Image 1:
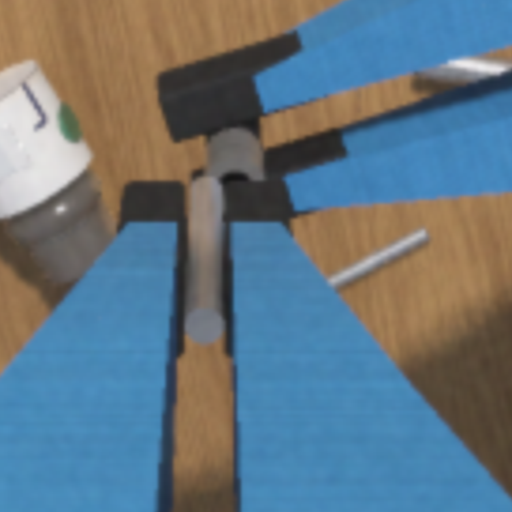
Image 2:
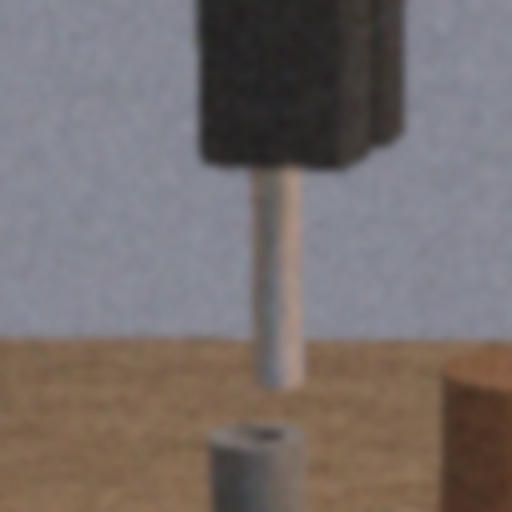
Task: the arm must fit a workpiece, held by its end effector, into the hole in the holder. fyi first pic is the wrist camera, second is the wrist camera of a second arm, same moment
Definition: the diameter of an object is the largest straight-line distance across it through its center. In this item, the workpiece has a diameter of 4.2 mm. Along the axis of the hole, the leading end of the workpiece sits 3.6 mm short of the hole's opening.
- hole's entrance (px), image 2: [257, 435]
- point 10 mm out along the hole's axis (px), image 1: [235, 215]
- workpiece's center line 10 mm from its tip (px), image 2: [276, 261]
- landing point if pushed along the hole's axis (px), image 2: [278, 424]
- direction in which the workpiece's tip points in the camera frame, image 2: [0.02, 0.96, 0.29]
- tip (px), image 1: [206, 191]
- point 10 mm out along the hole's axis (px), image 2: [255, 314]
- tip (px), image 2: [278, 381]
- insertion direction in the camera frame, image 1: [0.03, -0.34, 0.94]
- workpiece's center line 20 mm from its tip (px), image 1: [205, 252]
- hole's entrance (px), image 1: [234, 186]
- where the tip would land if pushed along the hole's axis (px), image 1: [206, 181]
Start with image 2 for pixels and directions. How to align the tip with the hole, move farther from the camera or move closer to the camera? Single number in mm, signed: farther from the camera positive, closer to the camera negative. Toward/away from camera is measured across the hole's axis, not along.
-3
